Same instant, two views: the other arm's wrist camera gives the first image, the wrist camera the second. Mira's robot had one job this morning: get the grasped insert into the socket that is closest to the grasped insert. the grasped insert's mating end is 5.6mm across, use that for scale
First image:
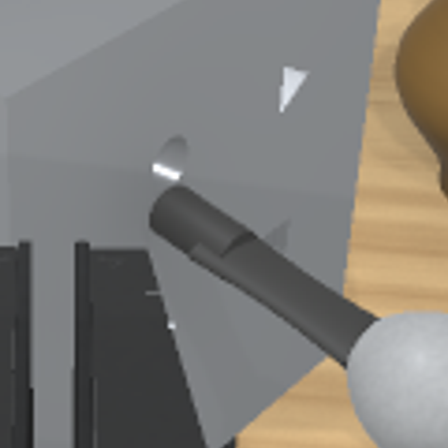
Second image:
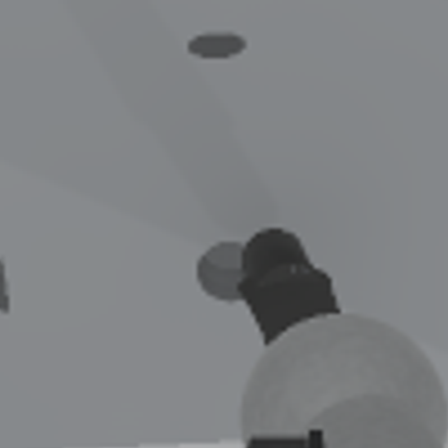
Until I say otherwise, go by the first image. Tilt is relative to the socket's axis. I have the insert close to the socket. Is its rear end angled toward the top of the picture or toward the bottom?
Bottom
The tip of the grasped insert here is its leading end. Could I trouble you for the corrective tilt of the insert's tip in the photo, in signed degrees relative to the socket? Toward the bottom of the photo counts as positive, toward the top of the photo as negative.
+9°
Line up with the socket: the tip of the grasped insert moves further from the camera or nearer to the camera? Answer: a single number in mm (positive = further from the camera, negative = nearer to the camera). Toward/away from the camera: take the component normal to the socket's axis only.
+1.7
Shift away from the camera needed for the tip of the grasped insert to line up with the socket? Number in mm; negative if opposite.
+1.7
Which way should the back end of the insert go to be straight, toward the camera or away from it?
Away from the camera, by 3°.
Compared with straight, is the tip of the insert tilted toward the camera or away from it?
The tip is tilted 3° away from the camera.
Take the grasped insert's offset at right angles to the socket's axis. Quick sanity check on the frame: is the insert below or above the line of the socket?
Below
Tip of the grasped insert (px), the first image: (168, 208)
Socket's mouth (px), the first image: (170, 163)
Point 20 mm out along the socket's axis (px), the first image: (337, 233)
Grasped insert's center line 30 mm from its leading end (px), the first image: (399, 367)
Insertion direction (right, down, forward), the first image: [-0.77, -0.39, 0.51]
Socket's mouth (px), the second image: (230, 271)
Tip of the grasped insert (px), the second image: (272, 258)
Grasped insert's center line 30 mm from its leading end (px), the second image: (333, 394)
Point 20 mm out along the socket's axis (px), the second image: (227, 381)
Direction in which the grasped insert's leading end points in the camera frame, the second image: [-0.24, -0.47, 0.85]
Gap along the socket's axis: 2.7 mm
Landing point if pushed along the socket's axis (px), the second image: (272, 245)
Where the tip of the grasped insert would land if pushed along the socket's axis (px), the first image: (146, 198)
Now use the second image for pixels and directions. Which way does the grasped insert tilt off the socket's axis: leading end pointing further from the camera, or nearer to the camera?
Further
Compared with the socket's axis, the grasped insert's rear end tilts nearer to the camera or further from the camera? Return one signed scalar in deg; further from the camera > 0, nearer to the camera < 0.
-6
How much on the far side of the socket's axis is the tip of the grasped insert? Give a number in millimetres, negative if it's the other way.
-2.6
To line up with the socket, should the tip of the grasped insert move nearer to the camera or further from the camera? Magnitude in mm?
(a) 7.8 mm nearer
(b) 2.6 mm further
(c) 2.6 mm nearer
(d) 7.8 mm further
b
